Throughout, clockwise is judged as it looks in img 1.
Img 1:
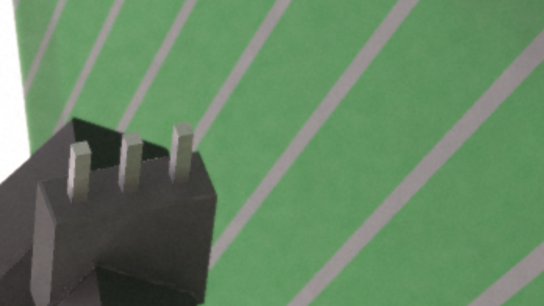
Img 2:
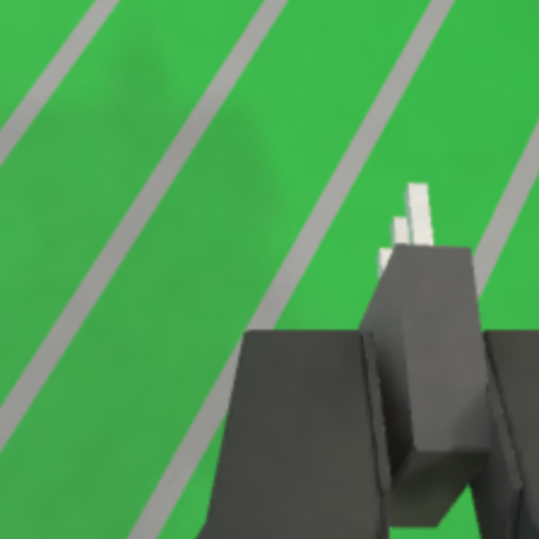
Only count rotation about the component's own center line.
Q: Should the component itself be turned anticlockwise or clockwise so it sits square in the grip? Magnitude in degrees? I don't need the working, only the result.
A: 9° clockwise
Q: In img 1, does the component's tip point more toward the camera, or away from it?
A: toward
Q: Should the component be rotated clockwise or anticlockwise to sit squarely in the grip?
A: clockwise
